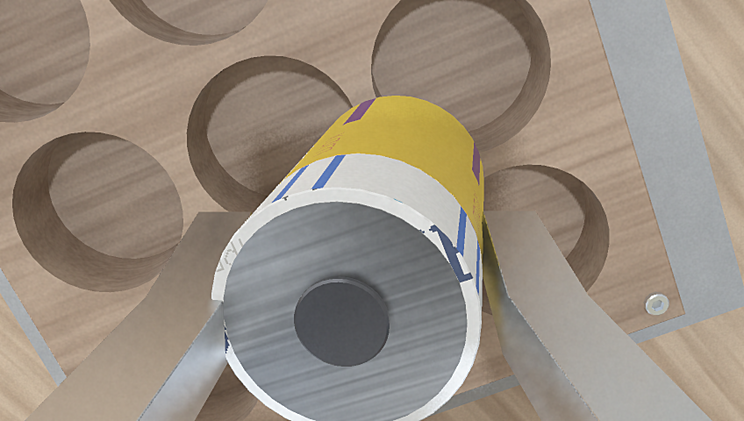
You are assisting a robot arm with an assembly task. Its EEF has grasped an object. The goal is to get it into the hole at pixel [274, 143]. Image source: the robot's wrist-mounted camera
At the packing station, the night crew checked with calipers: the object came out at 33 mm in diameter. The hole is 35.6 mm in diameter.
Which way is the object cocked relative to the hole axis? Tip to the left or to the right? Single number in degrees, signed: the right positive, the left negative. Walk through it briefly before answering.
Tip at [397, 180]
50 mm back along its center line: [357, 283]
If it were straight, that would be at [412, 287]
The difference has a component of 54.9 px to the left
At about 7.52 px/mm, that's 54.9 / 7.52 = 7.3 mm
Its tail end leans asin(7.3 / 50) = 8° that way, so its tip points to the right
Answer: 8
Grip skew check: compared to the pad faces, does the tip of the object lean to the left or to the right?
Right
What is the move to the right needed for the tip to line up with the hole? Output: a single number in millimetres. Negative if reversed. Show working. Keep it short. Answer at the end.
Tip at [397, 180], hole at [274, 143]
Gap along the axis ≈ 10.1 mm
Pushed straight in, it lands at [395, 166]
Its miss has a component of 121.3 px to the right
Scale that way ≈ 4.89 px/mm
Offset = 121.3 / 4.89 = 24.8 mm
Answer: -24.8
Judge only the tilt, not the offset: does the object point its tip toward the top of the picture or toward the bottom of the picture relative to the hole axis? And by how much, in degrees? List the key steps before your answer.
Tip at [397, 180]
50 mm back along its center line: [357, 283]
If it were straight, that would be at [412, 287]
The difference has a component of 2.3 px toward the top of the picture
At about 6.89 px/mm, that's 2.3 / 6.89 = 0.3 mm
Its tail end leans asin(0.3 / 50) = 0° that way
Answer: 0°
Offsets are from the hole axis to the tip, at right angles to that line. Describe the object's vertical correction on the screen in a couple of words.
Move it up
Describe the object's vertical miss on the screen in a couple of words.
Too far down
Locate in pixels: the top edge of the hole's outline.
[270, 55]
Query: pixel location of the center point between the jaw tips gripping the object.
[367, 238]
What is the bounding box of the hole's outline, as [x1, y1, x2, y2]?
[186, 55, 361, 225]
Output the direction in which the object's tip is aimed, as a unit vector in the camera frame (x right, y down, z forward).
[0.14, -0.31, 0.94]
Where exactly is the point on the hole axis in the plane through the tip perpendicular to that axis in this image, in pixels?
[268, 156]
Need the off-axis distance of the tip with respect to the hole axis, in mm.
25.3 mm
